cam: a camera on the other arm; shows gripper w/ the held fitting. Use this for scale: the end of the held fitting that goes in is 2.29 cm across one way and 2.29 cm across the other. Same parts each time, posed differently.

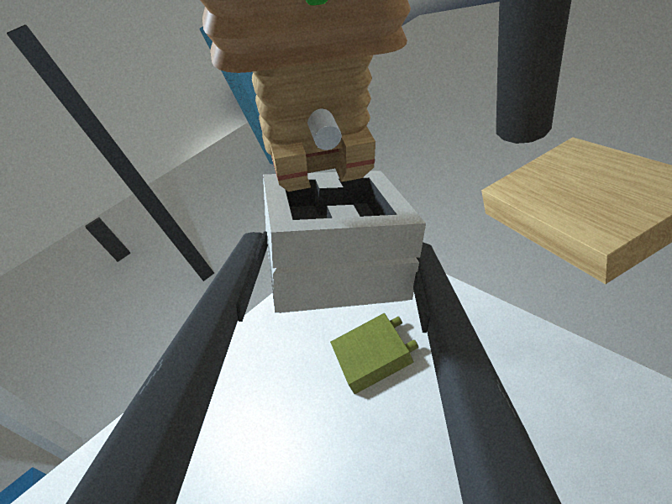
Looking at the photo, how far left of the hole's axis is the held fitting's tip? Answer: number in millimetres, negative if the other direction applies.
5.0

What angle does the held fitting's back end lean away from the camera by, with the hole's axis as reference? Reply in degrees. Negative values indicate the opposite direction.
-18
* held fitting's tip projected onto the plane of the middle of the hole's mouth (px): x=317, y=190

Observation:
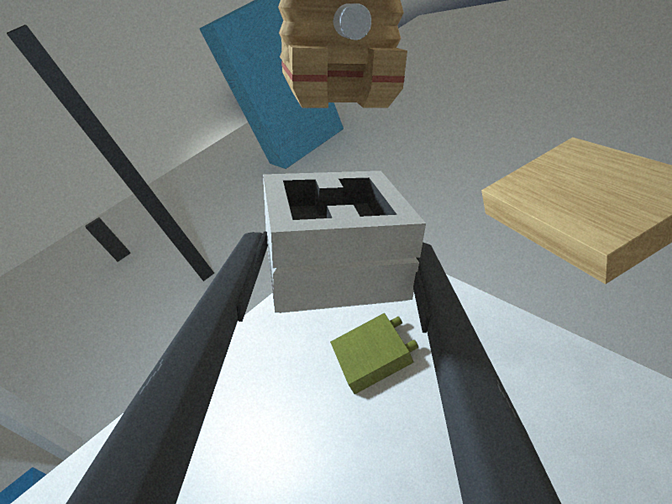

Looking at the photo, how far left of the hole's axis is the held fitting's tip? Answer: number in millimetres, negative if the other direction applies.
0.7

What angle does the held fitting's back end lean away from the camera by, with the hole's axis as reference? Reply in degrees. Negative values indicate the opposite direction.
0
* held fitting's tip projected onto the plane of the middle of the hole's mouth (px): x=333, y=196

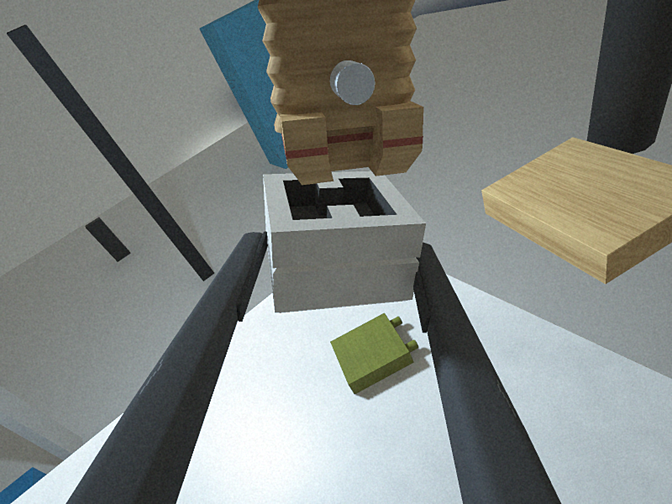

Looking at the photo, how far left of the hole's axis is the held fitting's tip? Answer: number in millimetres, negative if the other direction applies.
-1.8

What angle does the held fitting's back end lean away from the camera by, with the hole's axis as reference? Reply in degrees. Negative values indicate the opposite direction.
2
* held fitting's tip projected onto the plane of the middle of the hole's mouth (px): x=341, y=235

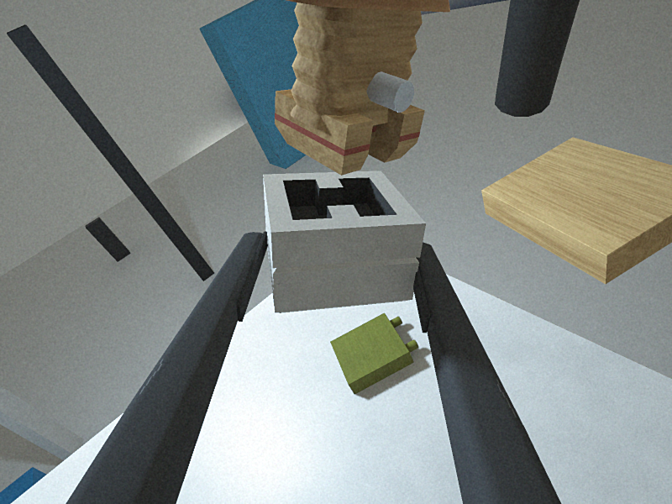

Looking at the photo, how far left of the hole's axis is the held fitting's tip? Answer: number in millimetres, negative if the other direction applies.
-1.5

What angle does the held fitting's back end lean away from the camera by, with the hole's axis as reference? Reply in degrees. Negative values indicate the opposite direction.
-5
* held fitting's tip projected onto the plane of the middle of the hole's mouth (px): x=341, y=206

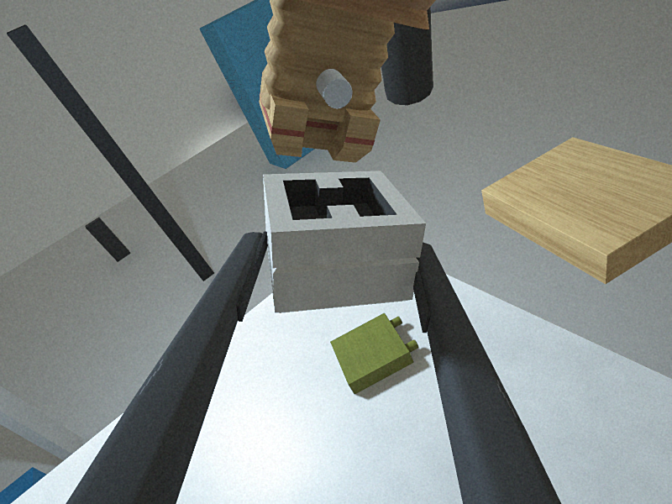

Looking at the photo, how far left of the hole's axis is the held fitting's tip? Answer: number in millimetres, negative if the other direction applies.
7.0

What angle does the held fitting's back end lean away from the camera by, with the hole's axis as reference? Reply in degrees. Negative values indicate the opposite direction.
-5
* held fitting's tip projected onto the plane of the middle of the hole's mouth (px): x=308, y=195

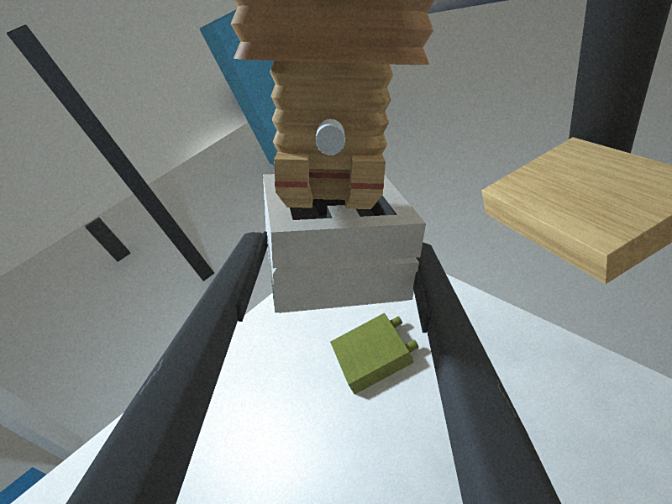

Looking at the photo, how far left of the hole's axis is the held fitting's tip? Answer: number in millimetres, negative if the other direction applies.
1.7

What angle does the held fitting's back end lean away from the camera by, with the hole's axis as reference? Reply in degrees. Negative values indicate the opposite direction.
3
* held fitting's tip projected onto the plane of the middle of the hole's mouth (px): x=328, y=206
